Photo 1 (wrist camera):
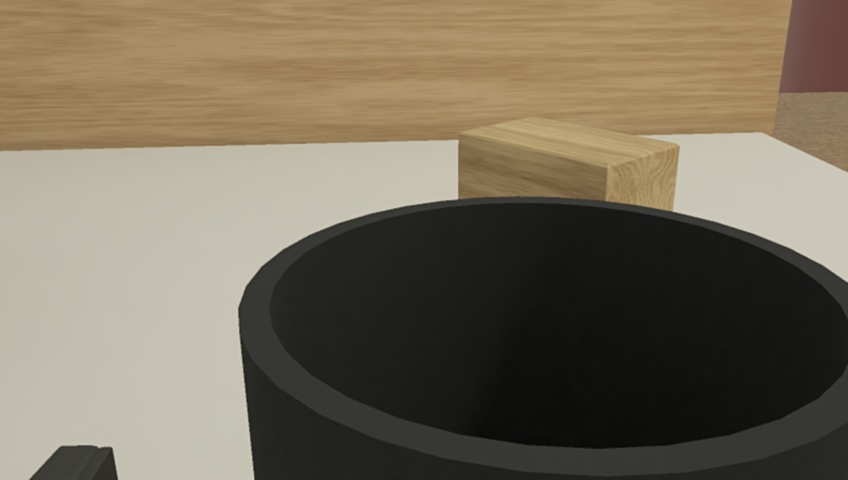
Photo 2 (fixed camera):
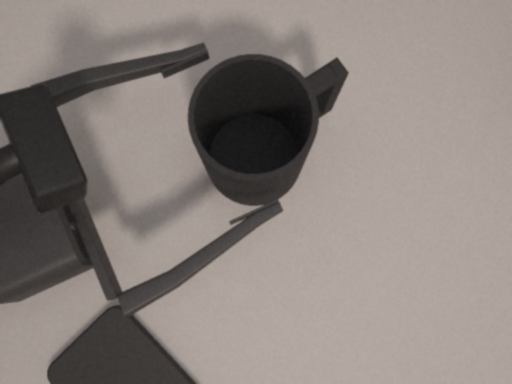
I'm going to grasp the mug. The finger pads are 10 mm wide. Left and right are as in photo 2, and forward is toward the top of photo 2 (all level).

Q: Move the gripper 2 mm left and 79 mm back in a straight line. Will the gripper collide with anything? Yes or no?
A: Yes
